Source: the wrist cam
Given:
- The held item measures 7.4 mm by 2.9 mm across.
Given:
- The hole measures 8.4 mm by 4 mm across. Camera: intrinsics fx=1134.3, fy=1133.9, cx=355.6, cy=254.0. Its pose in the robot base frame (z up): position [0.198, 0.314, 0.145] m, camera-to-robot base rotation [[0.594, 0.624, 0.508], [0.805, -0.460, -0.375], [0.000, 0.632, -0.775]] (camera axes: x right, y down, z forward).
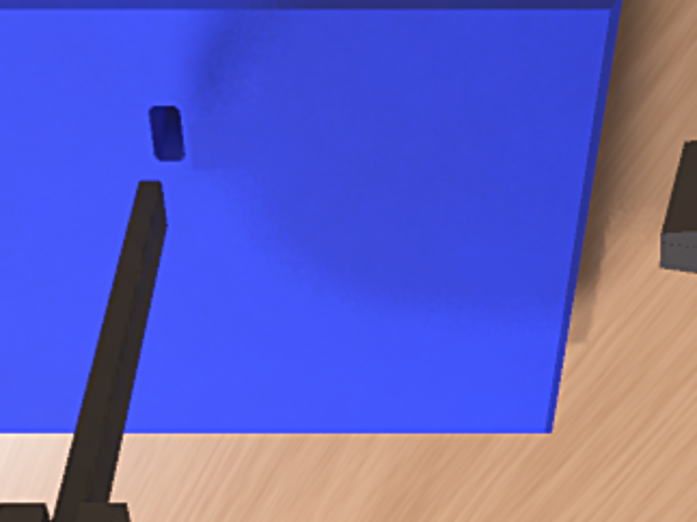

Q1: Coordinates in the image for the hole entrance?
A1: (167, 134)
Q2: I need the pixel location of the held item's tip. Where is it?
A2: (153, 204)
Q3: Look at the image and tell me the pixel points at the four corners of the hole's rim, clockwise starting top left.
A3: (148, 106), (179, 106), (185, 161), (155, 161)
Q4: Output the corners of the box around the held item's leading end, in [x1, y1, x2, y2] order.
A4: [137, 180, 168, 228]
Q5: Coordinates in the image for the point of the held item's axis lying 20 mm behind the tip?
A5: (127, 315)
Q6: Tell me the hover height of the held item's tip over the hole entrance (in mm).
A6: 11.6 mm
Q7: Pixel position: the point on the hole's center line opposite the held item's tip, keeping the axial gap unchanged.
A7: (154, 187)
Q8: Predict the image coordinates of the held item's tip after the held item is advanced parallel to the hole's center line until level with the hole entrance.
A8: (165, 151)
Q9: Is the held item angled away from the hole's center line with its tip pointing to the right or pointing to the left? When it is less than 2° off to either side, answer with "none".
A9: none
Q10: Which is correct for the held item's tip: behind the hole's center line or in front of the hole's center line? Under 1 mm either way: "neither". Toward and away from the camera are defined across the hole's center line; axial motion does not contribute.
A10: behind
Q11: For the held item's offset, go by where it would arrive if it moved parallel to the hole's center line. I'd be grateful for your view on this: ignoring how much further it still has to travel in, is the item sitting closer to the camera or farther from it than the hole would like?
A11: farther
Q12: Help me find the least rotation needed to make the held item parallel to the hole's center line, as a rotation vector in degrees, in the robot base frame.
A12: [0, 0, 0]
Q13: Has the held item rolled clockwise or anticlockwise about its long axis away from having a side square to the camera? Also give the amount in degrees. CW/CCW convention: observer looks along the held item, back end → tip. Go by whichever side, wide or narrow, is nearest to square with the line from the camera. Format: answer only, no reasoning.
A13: anticlockwise, 17°
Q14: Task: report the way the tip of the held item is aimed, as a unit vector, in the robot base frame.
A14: [0.00, 0.00, -1.00]
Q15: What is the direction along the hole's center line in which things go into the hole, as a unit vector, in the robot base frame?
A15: [0.00, 0.00, -1.00]
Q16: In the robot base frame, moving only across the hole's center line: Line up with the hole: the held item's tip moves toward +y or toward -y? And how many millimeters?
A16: +y, 2.0 mm
